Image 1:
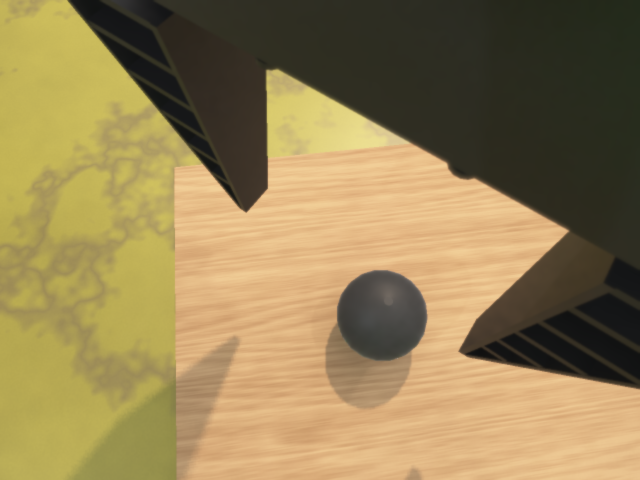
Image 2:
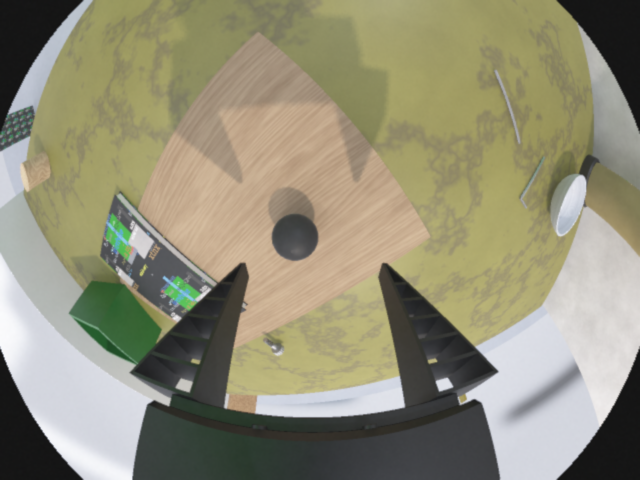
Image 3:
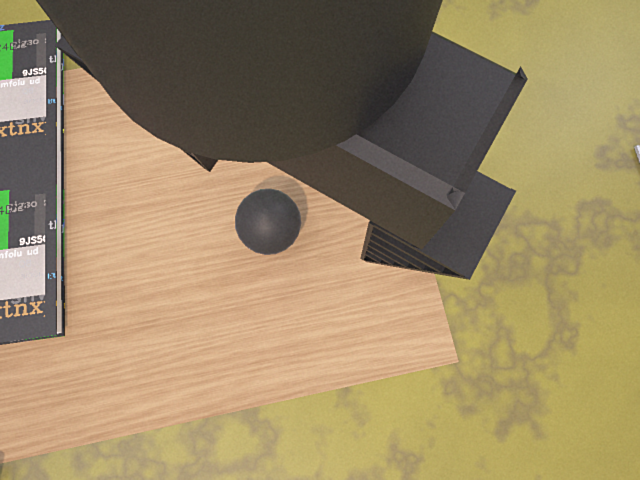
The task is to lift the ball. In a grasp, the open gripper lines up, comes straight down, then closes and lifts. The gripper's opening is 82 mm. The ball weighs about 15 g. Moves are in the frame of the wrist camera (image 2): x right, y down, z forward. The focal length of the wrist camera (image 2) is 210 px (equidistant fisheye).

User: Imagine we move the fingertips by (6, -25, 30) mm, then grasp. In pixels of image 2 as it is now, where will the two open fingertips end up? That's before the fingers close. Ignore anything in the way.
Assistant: (267, 231) and (376, 231)

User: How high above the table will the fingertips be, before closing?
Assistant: 21 mm

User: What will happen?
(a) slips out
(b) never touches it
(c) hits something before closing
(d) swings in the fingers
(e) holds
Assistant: e

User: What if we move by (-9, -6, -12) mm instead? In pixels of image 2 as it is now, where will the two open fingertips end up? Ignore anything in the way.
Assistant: (226, 261) and (371, 263)

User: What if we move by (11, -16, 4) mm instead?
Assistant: (266, 243) and (394, 243)

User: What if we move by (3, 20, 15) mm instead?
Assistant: (259, 295) and (376, 295)

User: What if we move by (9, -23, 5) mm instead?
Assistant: (263, 233) and (391, 233)

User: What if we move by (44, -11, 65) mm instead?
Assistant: (319, 248) and (404, 248)

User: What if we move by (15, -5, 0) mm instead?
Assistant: (270, 261) and (401, 261)

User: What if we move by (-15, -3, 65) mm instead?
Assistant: (255, 256) and (343, 257)

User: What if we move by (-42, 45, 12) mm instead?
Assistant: (206, 323) and (313, 330)
